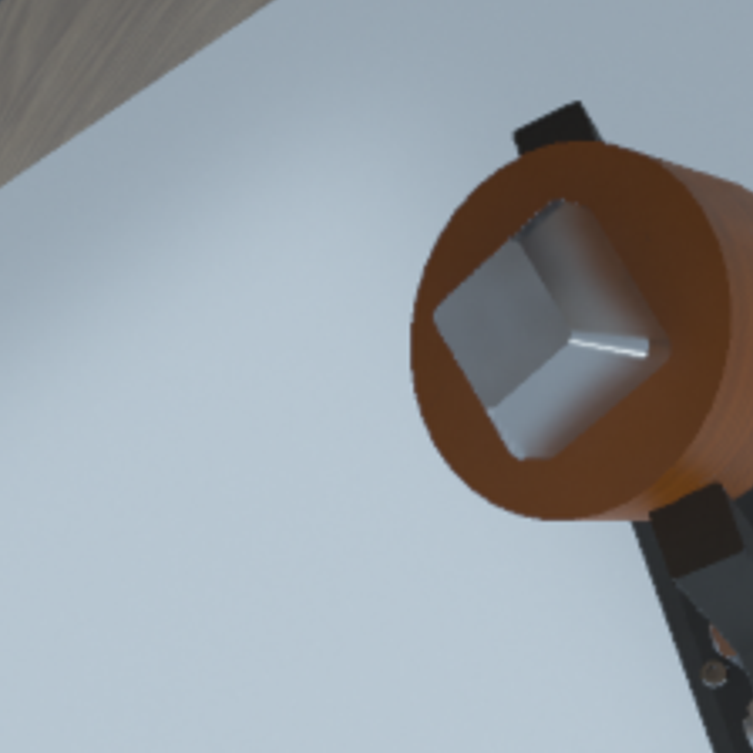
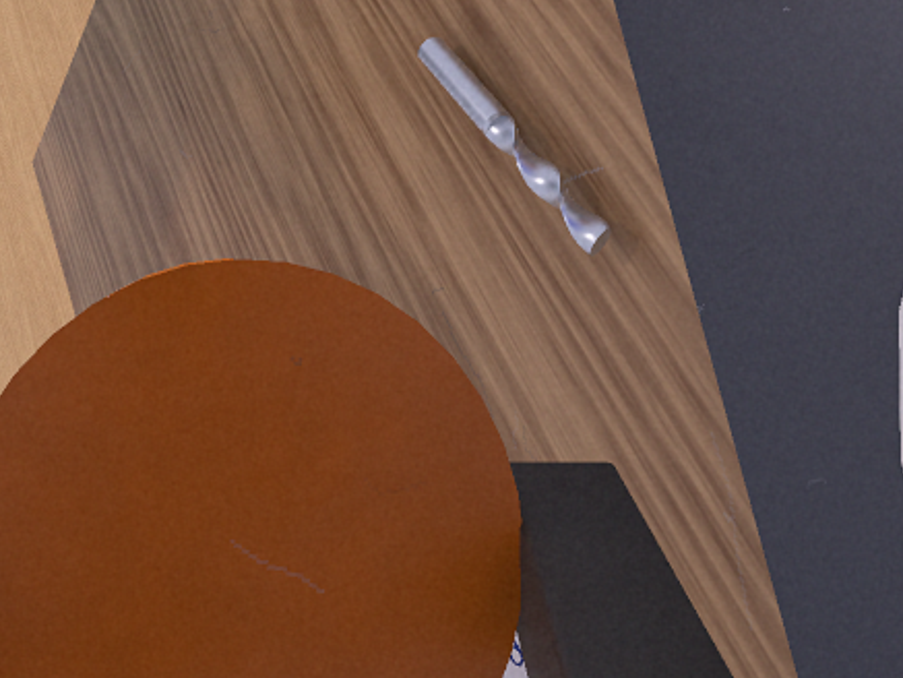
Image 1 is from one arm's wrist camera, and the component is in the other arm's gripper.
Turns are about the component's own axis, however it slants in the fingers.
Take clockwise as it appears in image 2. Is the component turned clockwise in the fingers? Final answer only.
yes
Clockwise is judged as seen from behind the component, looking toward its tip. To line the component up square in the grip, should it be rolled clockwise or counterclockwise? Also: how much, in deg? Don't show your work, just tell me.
8° counterclockwise
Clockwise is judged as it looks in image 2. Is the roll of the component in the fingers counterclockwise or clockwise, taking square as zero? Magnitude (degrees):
8° clockwise
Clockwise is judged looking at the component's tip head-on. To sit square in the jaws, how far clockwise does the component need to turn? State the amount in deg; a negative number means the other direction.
8
